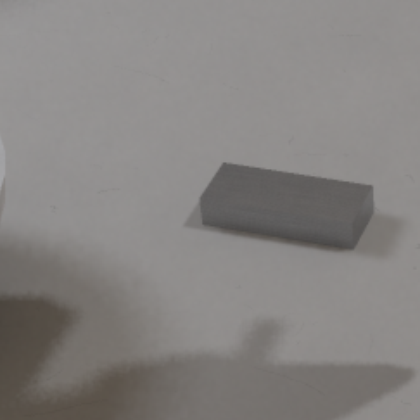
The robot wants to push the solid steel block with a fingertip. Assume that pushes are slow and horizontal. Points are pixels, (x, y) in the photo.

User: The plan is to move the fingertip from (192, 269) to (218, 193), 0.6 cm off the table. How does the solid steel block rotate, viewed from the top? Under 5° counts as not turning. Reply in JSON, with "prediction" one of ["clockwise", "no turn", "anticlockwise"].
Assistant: {"prediction": "clockwise"}
